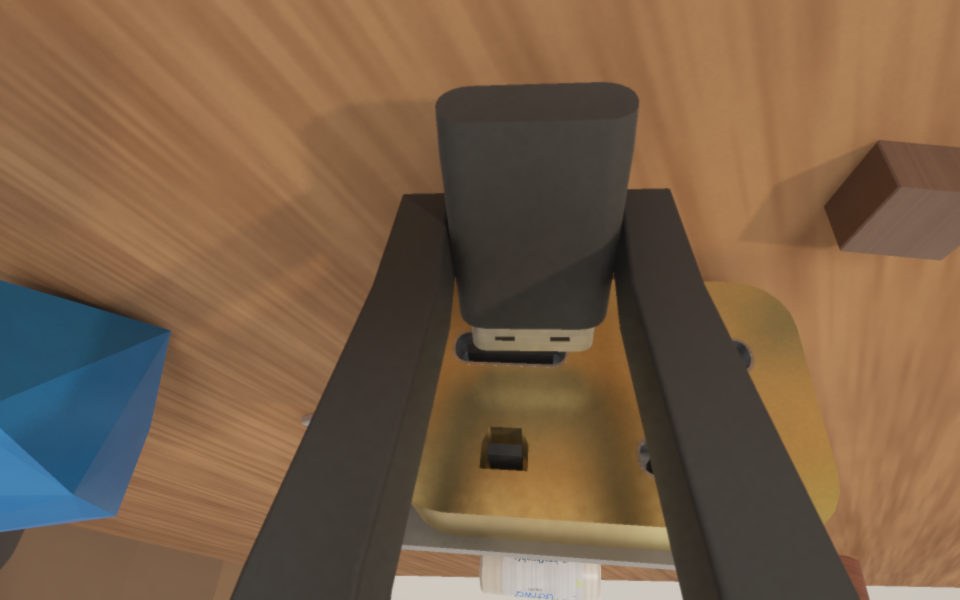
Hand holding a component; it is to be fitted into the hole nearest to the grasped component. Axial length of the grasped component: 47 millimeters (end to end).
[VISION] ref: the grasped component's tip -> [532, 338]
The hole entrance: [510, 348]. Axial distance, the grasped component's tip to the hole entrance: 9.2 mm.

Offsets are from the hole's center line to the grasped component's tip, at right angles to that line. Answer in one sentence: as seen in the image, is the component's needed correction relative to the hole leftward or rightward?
Its needed correction is leftward.
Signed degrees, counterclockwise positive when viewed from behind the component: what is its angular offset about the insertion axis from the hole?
+2
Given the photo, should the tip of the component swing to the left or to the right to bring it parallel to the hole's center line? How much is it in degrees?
Right, 1 deg
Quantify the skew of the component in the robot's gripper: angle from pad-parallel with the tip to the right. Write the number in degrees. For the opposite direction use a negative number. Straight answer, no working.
-1
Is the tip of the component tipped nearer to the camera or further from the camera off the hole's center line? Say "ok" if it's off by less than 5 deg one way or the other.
Nearer
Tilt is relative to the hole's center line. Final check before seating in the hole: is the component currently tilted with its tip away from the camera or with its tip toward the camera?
It is tilted with its tip 8° toward the camera.
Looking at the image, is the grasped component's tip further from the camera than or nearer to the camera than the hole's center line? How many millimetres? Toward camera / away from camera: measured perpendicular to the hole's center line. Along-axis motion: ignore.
Nearer, 3.0 mm
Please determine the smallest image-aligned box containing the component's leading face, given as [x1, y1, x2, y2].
[473, 324, 592, 352]
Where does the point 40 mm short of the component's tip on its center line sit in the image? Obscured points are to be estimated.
[534, 152]
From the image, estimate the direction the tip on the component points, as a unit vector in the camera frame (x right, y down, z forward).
[0.06, 0.67, 0.74]
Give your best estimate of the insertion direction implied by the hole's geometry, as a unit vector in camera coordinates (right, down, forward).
[0.08, 0.56, 0.83]
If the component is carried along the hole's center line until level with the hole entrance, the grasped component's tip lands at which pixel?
[532, 360]
